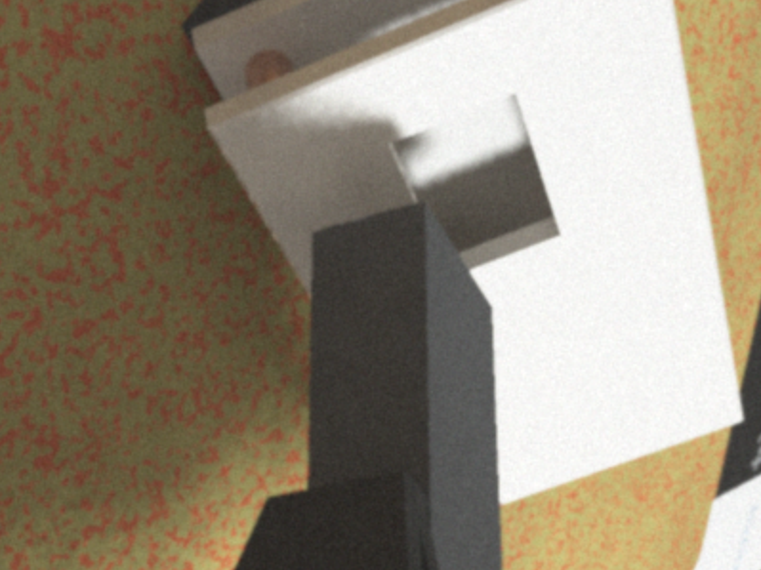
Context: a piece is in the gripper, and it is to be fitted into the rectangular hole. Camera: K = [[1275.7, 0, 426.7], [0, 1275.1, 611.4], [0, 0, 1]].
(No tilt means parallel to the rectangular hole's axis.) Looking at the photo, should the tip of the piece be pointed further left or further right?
It should be pointed further left.
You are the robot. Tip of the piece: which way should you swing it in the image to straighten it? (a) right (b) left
b
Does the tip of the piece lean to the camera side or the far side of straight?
It leans to the camera side, by 7.6°.
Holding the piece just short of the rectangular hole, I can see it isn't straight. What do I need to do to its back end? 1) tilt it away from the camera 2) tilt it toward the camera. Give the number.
2
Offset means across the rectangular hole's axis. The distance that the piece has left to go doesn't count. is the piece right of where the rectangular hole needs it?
no
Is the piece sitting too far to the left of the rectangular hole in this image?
Yes
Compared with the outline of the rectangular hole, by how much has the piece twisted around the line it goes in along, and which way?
Anticlockwise, 5.2°.
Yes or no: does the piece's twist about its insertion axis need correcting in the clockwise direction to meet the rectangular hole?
Yes
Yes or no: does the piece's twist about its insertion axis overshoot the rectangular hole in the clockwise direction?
No
